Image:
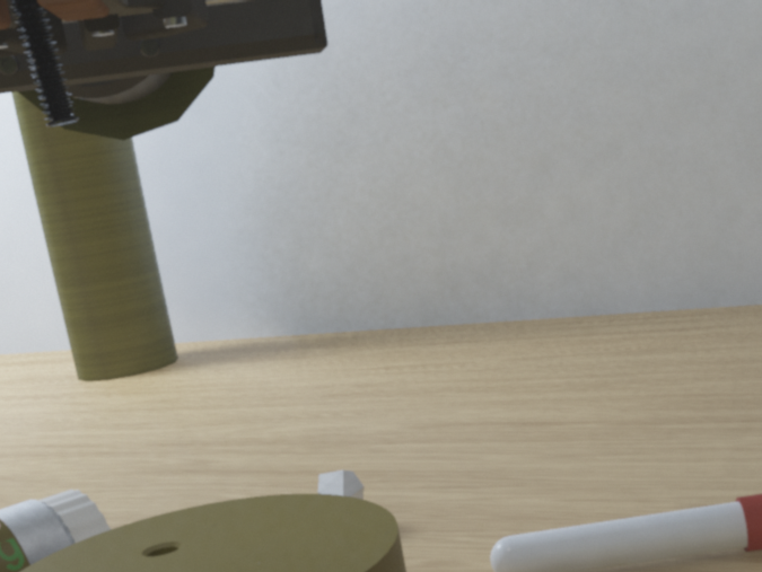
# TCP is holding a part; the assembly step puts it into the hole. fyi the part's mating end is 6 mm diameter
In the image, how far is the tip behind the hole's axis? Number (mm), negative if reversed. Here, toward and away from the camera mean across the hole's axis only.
-0.1

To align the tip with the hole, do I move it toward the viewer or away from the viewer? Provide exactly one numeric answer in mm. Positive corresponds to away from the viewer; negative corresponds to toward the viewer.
0.1

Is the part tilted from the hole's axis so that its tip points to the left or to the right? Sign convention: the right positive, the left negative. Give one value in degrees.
4

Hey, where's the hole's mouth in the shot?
(161, 549)

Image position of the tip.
(63, 123)

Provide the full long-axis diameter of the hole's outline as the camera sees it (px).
34 px

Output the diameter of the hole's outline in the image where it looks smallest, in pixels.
9 px

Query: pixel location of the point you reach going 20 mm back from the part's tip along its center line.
(29, 11)

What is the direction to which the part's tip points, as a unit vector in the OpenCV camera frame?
[0.22, 0.94, 0.26]

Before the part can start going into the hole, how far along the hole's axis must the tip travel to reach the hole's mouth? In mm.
83.5 mm

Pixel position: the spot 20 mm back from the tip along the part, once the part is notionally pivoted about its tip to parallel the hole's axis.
(36, 10)

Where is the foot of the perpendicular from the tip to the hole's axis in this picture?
(63, 123)

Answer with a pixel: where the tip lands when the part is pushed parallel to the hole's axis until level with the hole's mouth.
(162, 549)
